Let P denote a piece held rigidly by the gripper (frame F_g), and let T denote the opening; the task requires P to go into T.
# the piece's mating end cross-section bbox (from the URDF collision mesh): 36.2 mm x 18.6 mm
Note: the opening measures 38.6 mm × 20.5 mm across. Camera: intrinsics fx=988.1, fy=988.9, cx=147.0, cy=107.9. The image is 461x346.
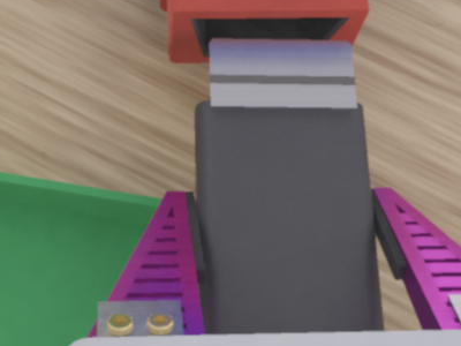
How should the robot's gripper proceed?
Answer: Swing the piece's tail end 2 degrees farther from the camera, pivoting on its tip. Move the piece 2.3 mm left. Then slide it straight in.
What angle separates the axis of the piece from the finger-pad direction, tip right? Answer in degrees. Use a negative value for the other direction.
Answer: +2
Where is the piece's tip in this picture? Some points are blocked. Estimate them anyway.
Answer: (274, 55)
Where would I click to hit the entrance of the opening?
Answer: (264, 37)
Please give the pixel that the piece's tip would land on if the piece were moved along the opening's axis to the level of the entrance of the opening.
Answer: (273, 38)
